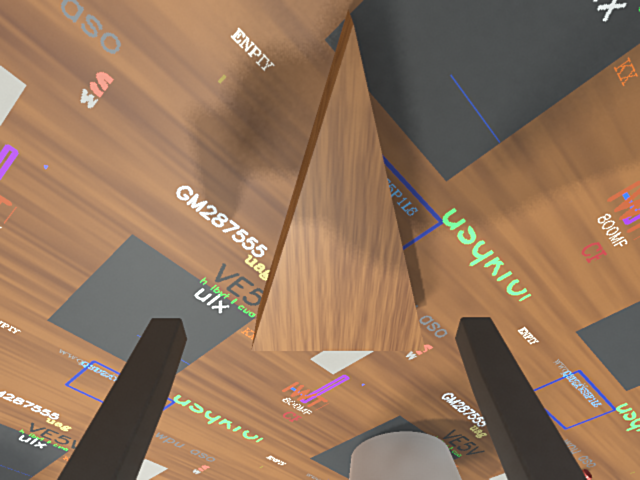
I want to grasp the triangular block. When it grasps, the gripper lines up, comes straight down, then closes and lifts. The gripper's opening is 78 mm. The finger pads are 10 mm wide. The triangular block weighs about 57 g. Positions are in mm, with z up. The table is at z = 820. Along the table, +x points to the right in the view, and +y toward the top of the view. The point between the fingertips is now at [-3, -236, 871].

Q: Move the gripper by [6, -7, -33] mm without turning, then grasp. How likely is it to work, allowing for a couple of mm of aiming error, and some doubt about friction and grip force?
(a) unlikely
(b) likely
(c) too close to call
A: b

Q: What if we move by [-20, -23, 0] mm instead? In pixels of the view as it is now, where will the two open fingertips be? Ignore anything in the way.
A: [136, 379] and [381, 378]

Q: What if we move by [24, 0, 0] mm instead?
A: [267, 329] and [539, 328]

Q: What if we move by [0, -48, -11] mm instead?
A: [216, 394] and [425, 394]

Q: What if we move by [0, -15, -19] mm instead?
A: [206, 316] and [434, 315]
